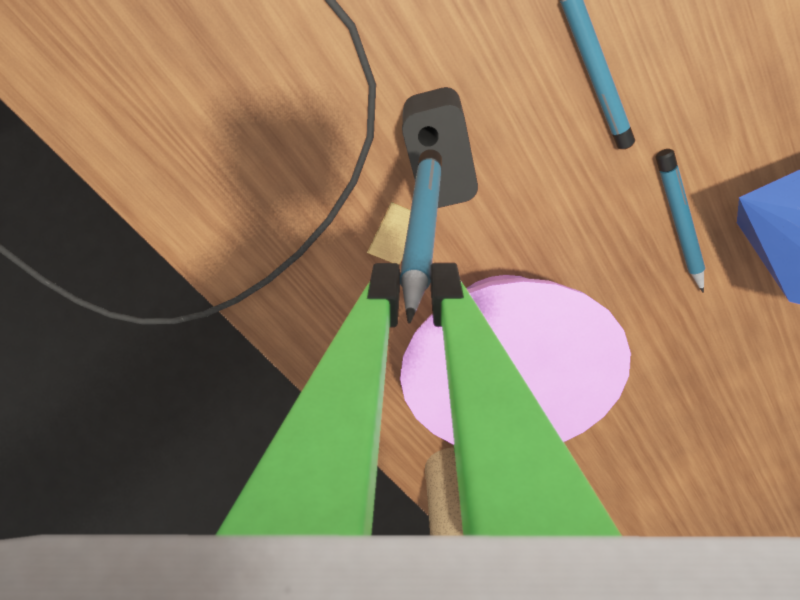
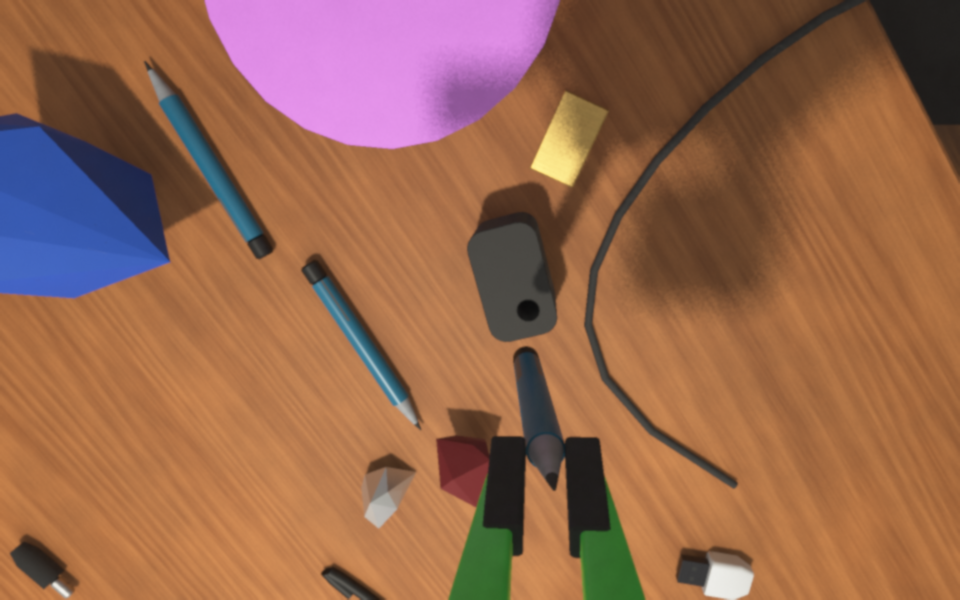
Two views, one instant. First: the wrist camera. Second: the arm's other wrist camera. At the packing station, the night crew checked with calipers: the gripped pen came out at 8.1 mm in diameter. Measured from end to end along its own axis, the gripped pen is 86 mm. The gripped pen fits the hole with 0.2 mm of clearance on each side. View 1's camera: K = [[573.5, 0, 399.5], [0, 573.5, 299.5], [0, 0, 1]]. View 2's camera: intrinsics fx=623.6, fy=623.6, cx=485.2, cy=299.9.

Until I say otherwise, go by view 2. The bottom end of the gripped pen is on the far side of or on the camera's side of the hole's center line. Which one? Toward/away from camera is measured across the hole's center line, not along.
far side
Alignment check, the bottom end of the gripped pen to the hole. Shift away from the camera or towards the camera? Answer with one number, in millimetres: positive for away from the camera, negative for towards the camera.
-4.4
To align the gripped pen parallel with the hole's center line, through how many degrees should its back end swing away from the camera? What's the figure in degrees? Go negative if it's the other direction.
6
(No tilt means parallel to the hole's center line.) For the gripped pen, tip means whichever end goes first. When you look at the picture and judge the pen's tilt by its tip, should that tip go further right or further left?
The tip should go further right.
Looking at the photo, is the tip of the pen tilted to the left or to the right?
To the left.
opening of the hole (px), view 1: [428, 136]
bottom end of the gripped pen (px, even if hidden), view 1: [430, 158]
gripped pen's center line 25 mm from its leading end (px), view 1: [426, 194]
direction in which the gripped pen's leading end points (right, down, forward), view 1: [0.10, -0.64, 0.76]
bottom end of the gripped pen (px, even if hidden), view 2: [525, 357]
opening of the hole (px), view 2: [528, 310]
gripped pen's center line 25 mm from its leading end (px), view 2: [531, 382]
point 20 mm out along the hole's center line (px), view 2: [526, 327]
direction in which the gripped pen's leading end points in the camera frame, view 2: [0.01, -0.18, 0.98]
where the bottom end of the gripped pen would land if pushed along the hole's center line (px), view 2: [528, 322]
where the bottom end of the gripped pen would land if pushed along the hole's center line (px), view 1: [428, 125]
